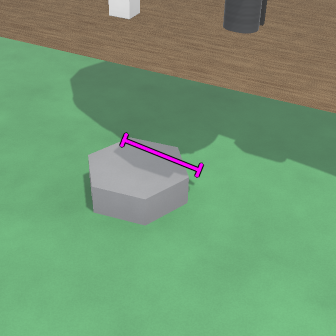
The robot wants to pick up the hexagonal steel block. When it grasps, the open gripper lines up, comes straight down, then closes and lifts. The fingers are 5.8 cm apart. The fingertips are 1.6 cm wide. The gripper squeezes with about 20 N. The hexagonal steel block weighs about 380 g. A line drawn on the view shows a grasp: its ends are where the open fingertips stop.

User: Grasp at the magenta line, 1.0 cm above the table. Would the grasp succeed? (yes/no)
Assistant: no
